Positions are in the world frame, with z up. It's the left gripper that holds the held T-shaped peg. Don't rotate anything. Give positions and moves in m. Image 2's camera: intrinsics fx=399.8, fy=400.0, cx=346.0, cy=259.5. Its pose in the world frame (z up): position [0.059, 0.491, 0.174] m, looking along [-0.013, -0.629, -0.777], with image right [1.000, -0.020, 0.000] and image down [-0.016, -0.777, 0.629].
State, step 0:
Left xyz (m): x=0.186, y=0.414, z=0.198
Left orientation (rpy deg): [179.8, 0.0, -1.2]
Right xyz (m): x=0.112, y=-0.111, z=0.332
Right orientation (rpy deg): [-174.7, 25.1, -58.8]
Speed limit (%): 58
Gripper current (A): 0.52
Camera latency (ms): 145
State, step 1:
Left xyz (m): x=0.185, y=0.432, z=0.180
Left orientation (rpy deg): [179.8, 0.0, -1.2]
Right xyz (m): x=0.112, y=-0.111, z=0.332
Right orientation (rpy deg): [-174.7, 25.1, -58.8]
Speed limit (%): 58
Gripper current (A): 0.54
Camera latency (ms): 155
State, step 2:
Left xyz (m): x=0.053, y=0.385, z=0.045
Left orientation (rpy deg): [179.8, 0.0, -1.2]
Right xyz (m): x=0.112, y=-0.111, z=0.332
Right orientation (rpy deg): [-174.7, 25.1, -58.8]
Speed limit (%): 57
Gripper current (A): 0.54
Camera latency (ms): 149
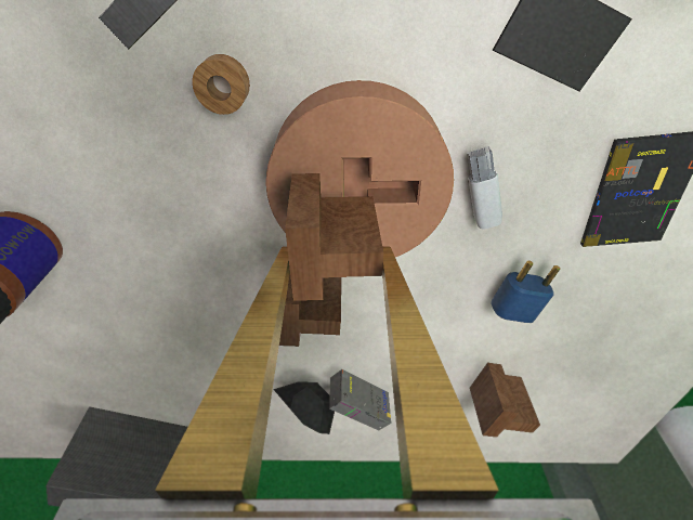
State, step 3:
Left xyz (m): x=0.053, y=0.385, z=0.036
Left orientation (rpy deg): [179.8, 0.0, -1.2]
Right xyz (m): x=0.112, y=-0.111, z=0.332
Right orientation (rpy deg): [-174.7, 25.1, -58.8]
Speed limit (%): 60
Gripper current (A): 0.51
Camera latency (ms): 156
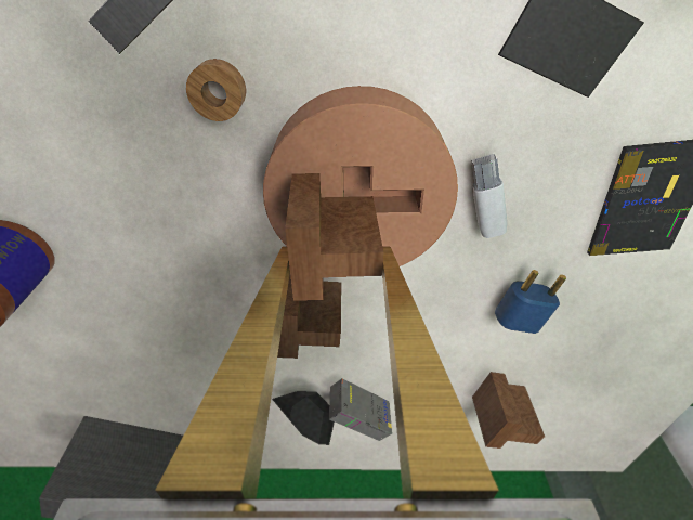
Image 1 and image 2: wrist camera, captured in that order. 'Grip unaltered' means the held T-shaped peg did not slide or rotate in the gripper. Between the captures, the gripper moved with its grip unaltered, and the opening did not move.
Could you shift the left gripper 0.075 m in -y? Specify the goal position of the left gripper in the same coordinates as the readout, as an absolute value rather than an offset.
x=0.053, y=0.310, z=0.036
